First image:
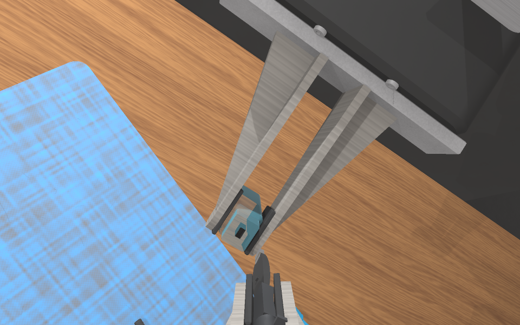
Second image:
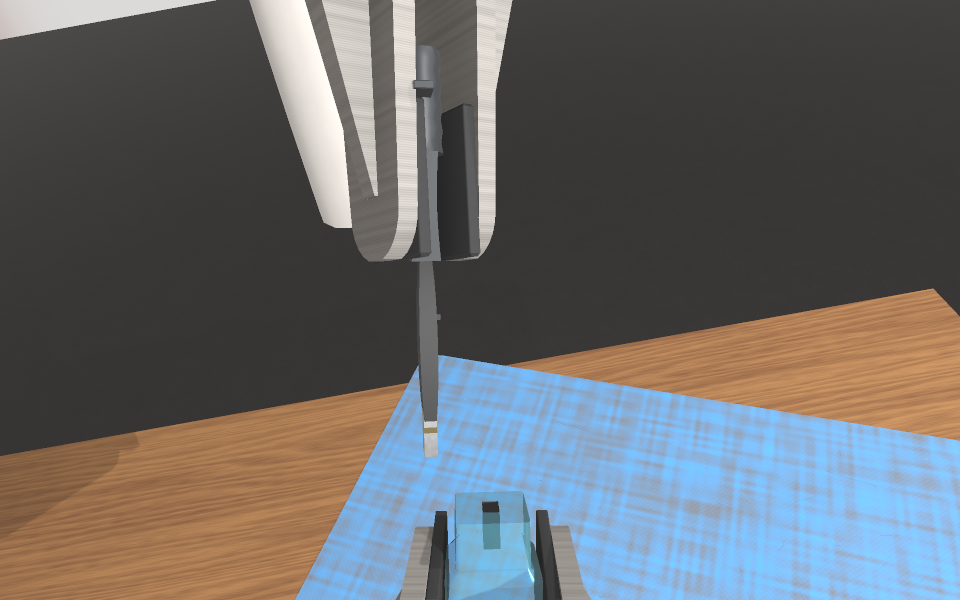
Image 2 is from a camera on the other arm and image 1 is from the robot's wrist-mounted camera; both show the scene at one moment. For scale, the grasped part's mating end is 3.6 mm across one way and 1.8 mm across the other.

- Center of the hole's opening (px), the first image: (240, 233)
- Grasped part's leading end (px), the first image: (259, 253)
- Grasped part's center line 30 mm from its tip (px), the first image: (262, 301)
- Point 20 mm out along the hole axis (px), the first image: (239, 257)
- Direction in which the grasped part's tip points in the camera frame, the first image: [-0.03, -0.20, 0.98]
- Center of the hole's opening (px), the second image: (490, 506)
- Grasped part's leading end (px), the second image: (430, 453)
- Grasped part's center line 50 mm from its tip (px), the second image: (419, 85)
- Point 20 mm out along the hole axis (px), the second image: (487, 364)
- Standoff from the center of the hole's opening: 8 mm
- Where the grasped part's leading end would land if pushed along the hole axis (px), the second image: (432, 508)
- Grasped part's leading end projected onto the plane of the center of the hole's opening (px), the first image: (258, 244)
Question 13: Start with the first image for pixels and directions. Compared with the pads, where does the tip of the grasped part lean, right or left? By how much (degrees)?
Left, 1 degree
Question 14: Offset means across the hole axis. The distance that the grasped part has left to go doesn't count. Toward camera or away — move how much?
4 mm toward the camera.
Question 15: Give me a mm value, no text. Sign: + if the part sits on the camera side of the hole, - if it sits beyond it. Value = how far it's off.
-4
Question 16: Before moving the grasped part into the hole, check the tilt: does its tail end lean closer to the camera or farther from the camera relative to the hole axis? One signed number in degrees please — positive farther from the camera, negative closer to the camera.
0
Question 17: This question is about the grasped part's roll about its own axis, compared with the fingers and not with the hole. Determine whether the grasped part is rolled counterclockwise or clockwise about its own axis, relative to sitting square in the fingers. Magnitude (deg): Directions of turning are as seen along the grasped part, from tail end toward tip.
Clockwise, 28 degrees
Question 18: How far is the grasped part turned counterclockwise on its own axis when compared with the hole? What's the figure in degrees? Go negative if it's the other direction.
6
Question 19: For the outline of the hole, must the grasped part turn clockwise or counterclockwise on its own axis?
Clockwise
